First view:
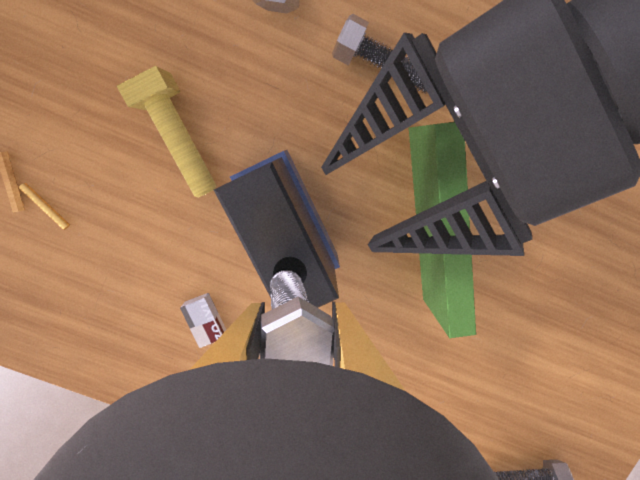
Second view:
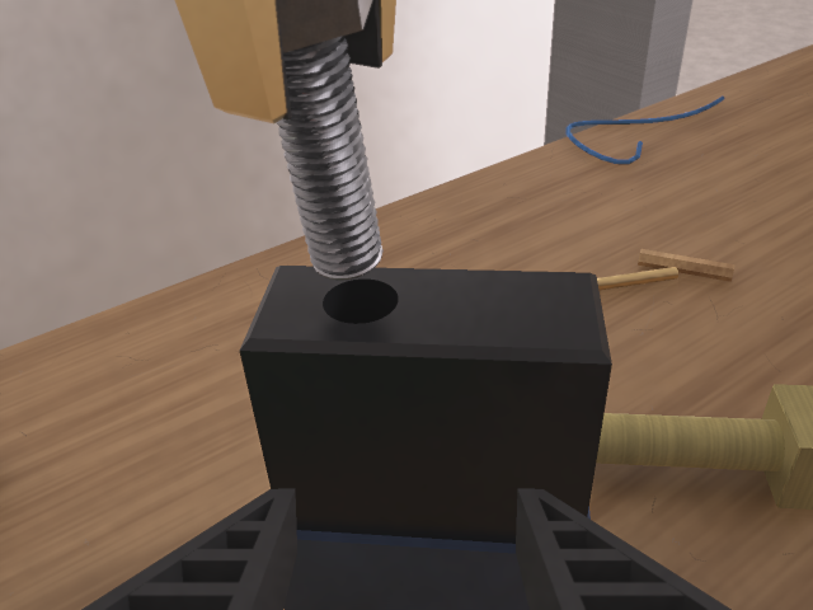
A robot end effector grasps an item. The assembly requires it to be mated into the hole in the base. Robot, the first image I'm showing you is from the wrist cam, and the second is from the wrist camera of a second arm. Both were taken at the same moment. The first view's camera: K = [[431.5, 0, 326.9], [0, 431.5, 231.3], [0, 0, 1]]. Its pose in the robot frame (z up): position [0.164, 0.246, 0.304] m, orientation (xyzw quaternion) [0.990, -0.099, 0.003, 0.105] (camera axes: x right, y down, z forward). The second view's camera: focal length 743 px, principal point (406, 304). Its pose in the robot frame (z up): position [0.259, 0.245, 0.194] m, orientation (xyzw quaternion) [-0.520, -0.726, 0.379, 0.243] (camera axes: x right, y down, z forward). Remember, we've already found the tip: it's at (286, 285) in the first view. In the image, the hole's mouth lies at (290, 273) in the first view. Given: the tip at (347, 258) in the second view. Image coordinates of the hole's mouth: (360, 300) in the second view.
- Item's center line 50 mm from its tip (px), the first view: (294, 330)
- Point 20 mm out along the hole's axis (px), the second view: (352, 222)
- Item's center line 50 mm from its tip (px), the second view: (300, 34)
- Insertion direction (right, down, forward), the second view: [0.04, 0.80, 0.59]
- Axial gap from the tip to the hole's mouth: 9.3 mm
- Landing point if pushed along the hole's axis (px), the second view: (351, 293)
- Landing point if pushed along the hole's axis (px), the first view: (287, 279)
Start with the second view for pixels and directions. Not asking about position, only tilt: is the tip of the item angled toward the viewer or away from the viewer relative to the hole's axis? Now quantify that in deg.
Away, 6°
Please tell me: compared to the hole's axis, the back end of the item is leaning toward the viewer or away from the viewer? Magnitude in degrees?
Toward, 6°
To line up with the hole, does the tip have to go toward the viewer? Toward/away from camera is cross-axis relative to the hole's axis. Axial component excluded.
Yes
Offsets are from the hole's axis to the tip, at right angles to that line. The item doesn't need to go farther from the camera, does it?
No, it doesn't.
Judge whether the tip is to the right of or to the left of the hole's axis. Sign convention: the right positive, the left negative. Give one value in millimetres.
-1.9
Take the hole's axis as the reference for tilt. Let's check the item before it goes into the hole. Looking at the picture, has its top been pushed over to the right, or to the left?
Left
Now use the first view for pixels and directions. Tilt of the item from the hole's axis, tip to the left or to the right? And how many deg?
Left, 7°
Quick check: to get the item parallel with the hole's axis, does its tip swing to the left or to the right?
Right
